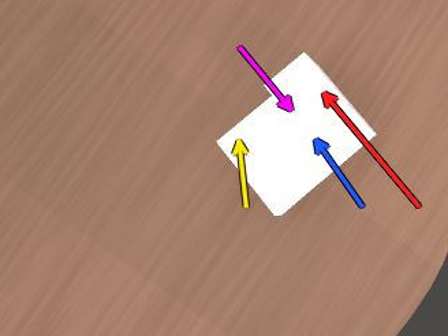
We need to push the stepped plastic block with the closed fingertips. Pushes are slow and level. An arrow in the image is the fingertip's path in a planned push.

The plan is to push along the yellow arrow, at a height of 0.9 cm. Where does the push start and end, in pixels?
From (246, 206) to (239, 141)

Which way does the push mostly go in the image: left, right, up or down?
up

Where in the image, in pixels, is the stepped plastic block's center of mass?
(306, 127)

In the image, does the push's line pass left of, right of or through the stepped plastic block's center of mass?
Left of it

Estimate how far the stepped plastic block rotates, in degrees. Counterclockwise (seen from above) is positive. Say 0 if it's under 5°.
-26
